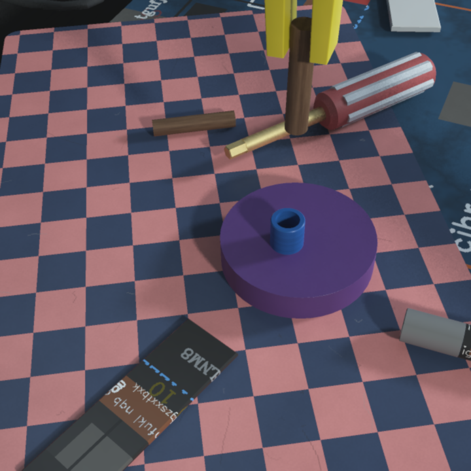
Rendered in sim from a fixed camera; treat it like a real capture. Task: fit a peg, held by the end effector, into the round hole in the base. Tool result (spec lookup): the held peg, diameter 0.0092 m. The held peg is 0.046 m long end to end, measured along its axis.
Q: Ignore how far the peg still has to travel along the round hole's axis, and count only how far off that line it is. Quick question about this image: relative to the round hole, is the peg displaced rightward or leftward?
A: It's displaced rightward.
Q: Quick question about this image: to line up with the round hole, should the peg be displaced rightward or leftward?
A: It should be displaced leftward.
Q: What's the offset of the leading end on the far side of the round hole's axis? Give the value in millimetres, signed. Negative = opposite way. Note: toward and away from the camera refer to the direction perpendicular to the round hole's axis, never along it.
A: 5.9
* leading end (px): (296,127)
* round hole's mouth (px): (287,219)
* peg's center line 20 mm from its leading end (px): (299,85)
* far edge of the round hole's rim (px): (288,210)
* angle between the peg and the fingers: 3.9 degrees
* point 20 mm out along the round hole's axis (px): (289,185)
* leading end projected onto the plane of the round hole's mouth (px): (291,210)
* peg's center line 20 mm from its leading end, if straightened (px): (298,85)
